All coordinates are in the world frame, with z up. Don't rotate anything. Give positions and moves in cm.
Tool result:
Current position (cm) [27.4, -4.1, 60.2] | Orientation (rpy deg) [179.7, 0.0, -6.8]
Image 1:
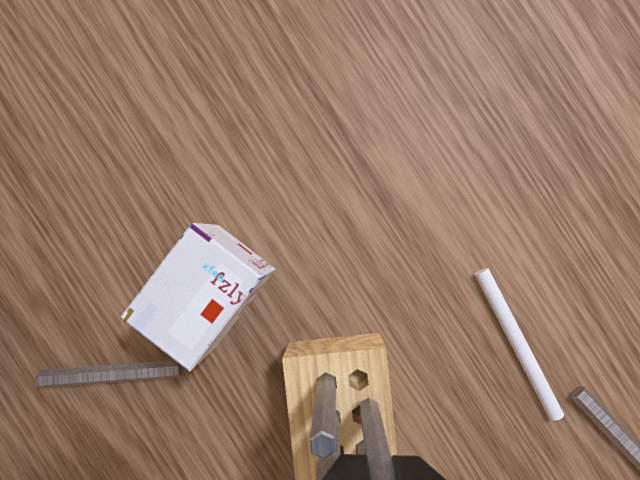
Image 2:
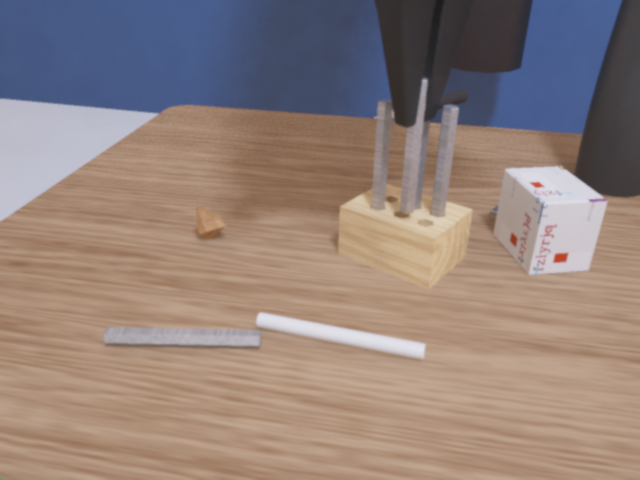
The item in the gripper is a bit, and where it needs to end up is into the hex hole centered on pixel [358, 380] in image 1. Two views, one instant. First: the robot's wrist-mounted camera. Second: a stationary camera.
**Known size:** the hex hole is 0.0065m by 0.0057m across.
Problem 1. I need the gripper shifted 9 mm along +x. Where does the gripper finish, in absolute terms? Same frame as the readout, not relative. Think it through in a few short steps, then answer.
Now at [27.4, -4.1, 60.2]
Move by [0.9, 0.0, 0.0]
x: 27.4 + 0.9 = 28.3
y: -4.1 + 0.0 = -4.1
z: 60.2 + 0.0 = 60.2
Answer: [28.3, -4.1, 60.2]
